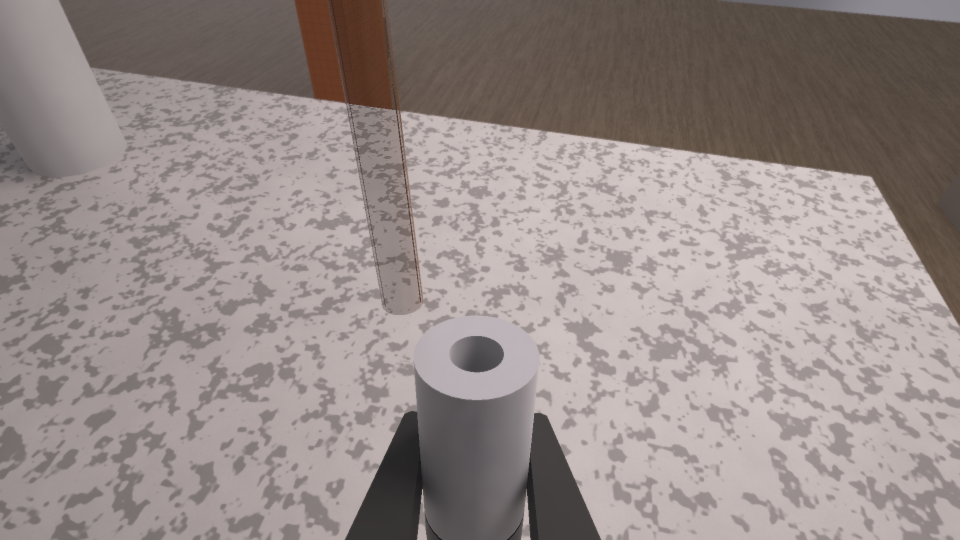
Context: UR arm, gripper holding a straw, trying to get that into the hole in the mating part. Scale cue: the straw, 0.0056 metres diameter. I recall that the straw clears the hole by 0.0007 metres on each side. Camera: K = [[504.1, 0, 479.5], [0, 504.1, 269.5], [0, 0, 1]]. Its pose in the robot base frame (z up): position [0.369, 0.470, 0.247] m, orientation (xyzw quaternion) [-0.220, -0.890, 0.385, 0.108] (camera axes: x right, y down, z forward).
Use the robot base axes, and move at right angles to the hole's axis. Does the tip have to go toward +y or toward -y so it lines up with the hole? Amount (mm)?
+y, 11 mm
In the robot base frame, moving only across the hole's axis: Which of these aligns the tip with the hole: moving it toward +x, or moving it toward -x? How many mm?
-x, 6 mm
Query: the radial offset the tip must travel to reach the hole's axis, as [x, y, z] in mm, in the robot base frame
[-5.8, 10.5, 1.4]
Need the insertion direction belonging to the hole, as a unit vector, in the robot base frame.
[0.09, 0.18, -0.98]
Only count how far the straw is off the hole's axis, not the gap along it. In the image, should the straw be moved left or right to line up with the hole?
Right
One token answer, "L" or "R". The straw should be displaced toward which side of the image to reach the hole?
R
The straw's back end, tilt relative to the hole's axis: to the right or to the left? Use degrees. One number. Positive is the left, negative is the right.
3
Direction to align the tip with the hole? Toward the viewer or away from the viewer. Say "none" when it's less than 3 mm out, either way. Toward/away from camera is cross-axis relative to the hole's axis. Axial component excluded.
Toward
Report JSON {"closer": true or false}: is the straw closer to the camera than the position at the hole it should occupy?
{"closer": false}
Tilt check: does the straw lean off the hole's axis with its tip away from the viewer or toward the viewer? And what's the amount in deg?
Away, 1°
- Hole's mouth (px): (476, 353)
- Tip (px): (402, 302)
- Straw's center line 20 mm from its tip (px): (381, 162)
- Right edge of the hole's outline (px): (503, 351)
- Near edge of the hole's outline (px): (479, 372)
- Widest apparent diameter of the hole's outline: 55 px
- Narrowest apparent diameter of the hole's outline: 36 px
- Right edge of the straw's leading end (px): (423, 300)
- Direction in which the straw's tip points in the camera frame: [0.04, 0.83, 0.55]
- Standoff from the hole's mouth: 3 mm
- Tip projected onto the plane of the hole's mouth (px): (404, 320)
